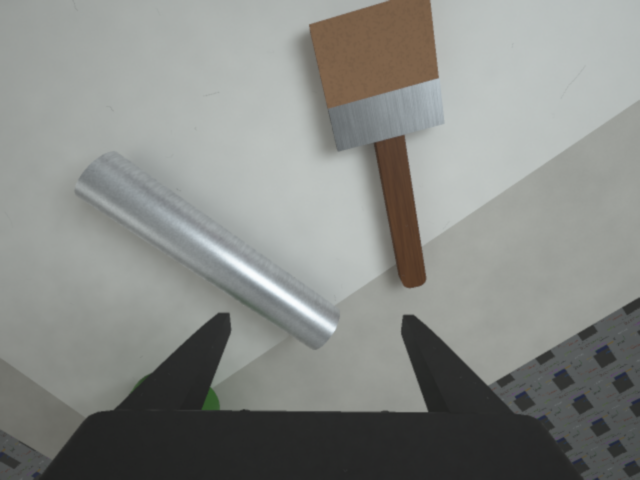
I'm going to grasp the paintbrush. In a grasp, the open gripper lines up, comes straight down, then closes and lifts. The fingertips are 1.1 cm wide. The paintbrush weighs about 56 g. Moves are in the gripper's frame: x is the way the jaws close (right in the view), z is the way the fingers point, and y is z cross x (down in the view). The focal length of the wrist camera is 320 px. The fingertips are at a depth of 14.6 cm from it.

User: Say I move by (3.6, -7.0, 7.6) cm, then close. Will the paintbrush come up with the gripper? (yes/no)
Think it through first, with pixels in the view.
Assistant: Open fingertips: (313, 148) and (442, 150)
Their height above the table: 2.2 cm
Way in: clear.
Between the pads: nothing. They close 0.9 cm short of it.
Answer: no

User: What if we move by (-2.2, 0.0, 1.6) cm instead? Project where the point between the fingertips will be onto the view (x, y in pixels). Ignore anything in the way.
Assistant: (273, 302)

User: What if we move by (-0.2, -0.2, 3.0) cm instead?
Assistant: (314, 285)
